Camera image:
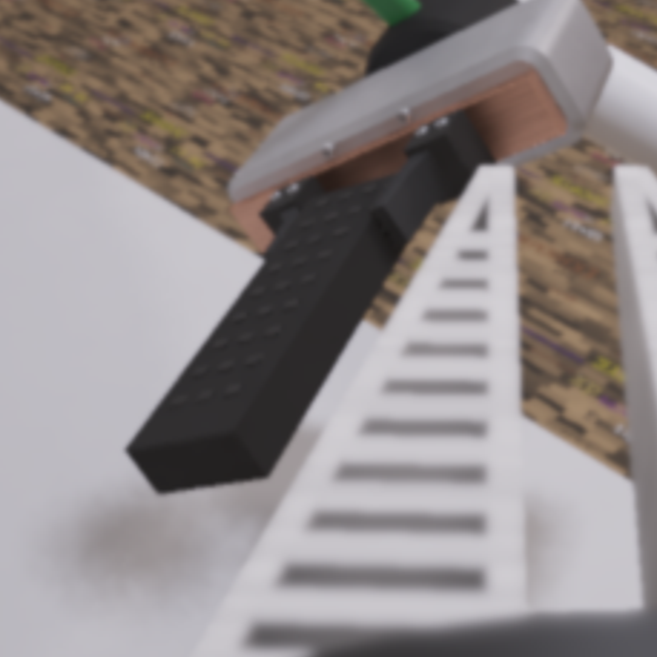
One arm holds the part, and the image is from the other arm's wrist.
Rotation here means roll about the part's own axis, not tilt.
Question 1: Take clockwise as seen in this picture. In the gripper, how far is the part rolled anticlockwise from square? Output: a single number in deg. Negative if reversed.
-6
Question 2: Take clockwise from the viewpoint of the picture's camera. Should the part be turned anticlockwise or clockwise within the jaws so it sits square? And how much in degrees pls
6° anticlockwise
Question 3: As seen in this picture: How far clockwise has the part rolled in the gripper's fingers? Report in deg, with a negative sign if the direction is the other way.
+6
